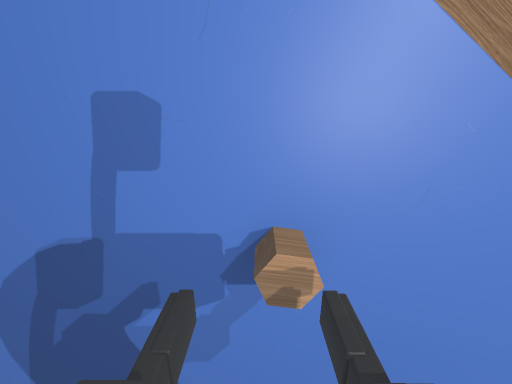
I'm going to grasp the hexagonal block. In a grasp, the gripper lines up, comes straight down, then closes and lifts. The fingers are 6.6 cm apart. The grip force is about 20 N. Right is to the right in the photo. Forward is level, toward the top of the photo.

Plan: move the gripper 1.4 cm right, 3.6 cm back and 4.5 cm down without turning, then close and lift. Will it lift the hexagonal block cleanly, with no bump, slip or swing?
No

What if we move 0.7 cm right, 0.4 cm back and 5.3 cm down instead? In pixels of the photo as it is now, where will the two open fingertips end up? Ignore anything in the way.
(223, 256) and (311, 256)
